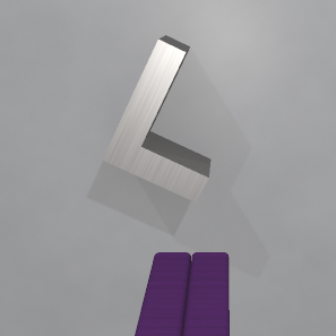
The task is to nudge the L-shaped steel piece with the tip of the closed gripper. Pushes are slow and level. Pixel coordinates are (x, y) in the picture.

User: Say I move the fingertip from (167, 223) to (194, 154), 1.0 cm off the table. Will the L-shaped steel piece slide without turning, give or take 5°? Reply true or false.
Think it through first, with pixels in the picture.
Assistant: In the picture, it goes mostly up.
The center of mass is at (156, 124).
The push's line passes right of the center of mass.
Pushing up, right of the center of mass, turns it counterclockwise.
Answer: false
